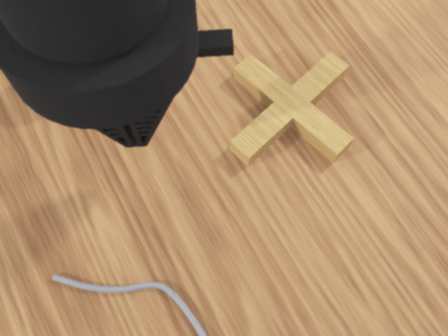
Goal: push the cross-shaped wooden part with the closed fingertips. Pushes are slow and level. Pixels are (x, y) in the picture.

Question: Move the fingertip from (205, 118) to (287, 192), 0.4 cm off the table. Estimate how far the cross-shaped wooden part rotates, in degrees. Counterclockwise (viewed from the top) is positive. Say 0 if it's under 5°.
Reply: 45
